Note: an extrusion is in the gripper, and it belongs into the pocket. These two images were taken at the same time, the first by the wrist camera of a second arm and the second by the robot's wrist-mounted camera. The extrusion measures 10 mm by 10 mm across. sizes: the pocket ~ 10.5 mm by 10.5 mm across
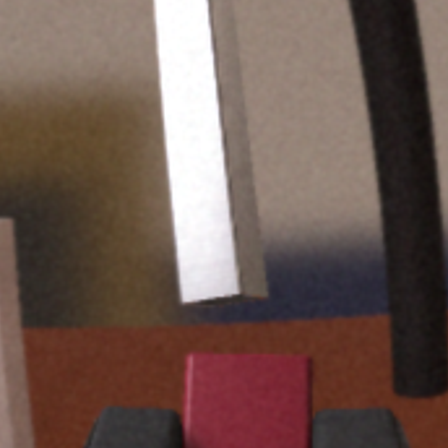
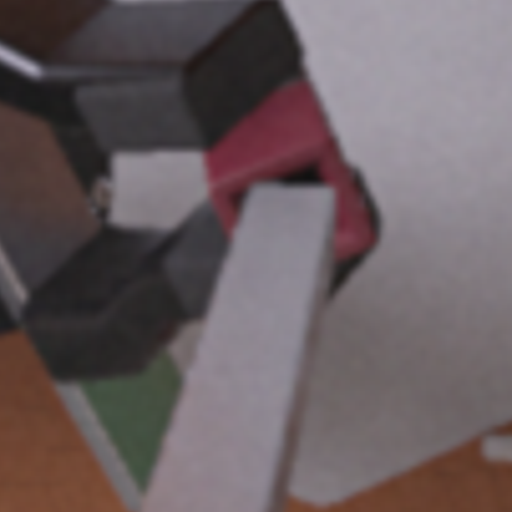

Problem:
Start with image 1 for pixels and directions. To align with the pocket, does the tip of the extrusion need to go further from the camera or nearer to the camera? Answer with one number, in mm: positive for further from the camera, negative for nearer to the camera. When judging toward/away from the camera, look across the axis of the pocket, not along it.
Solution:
-0.2
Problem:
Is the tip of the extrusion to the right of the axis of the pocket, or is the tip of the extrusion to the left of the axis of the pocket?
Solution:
left
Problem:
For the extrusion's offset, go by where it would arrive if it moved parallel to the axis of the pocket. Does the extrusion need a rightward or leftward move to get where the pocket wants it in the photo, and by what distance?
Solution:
Rightward, 4.1 mm
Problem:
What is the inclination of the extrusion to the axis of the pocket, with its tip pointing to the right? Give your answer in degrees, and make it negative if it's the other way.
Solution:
8
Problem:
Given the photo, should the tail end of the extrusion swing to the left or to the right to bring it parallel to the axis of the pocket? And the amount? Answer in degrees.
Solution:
right, 8°
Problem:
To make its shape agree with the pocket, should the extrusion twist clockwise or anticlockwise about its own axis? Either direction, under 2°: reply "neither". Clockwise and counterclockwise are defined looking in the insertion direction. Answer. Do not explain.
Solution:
anticlockwise
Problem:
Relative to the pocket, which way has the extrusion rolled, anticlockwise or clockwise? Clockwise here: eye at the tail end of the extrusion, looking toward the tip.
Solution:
clockwise
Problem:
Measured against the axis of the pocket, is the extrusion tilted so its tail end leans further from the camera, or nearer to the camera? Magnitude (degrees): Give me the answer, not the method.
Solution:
nearer, 10°
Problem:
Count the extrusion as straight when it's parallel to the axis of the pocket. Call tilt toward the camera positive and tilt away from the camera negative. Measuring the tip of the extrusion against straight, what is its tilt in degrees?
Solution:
-10°
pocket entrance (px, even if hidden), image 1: (251, 367)
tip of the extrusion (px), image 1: (225, 300)
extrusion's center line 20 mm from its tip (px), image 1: (211, 170)
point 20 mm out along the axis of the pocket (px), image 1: (255, 237)
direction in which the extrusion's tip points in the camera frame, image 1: [0.12, 0.94, -0.32]
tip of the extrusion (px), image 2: (291, 226)
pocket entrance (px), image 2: (294, 216)
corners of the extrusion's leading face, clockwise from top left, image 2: (249, 184), (334, 188), (333, 266), (249, 262)
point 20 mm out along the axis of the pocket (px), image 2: (315, 295)
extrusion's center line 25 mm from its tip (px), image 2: (266, 322)
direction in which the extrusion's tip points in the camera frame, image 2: [0.20, -0.27, 0.94]
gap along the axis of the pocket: 9.9 mm
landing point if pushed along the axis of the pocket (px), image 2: (281, 189)
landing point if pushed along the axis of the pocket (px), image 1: (222, 366)
